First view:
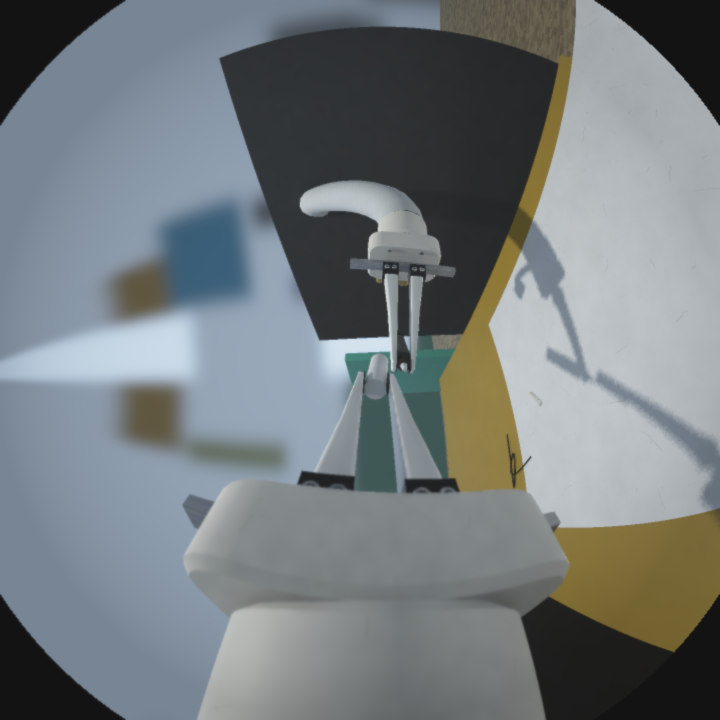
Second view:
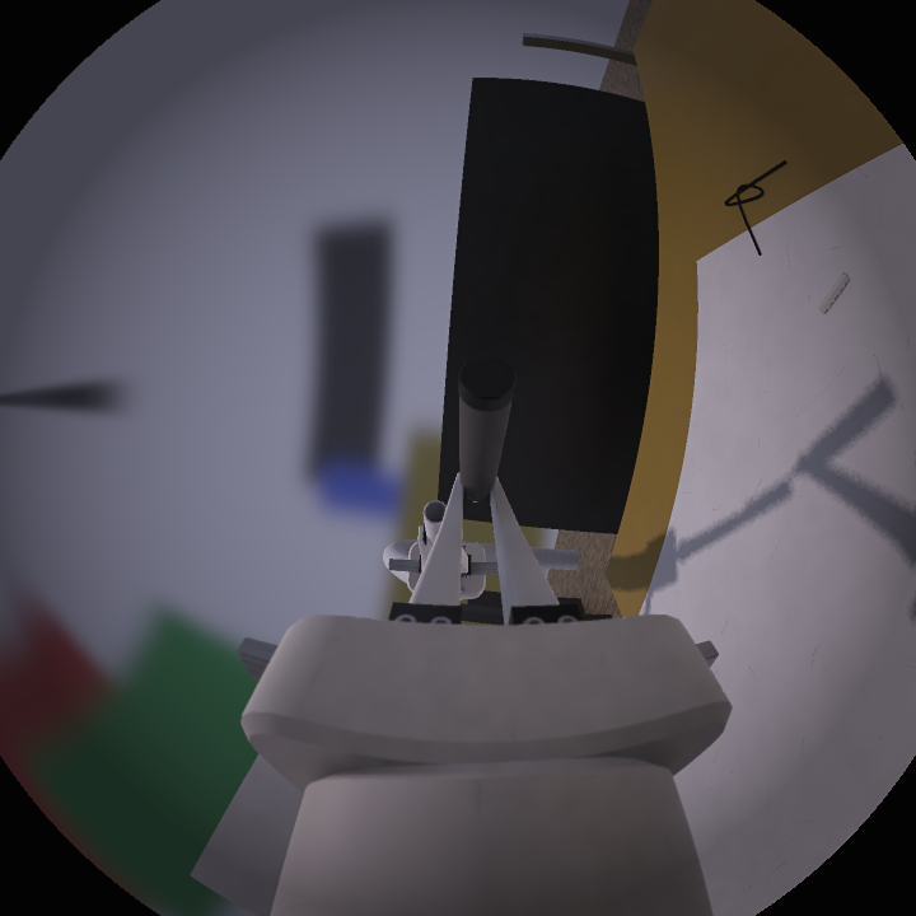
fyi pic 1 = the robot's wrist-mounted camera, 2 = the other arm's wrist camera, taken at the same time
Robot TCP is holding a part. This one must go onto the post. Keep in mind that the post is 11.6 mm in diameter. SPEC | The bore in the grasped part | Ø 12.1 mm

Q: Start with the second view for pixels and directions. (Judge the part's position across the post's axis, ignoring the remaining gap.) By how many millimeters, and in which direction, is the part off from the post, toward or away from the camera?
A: 5.3 mm toward the camera

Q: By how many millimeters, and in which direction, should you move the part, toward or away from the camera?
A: 5.3 mm away from the camera

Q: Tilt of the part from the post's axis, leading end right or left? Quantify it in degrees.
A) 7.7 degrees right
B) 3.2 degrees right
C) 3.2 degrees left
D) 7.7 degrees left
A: B

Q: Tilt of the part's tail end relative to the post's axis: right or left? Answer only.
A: Left

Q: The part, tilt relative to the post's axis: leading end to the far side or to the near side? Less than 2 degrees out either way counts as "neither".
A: neither
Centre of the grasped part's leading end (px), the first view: (379, 361)
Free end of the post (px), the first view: (404, 370)
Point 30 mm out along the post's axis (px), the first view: (408, 384)
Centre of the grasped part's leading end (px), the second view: (435, 512)
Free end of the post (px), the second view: (475, 499)
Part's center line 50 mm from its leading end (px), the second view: (436, 535)
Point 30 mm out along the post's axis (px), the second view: (473, 517)
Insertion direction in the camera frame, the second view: [-0.01, -0.48, -0.88]
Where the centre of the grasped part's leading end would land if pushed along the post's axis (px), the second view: (435, 509)
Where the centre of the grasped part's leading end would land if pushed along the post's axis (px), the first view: (379, 360)
